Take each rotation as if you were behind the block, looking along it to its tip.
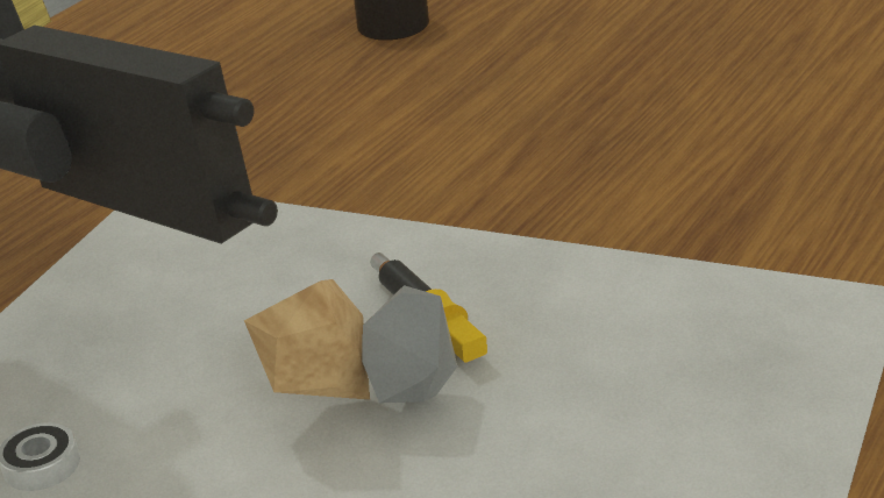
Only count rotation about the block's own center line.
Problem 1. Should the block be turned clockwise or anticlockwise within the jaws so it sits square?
Clockwise
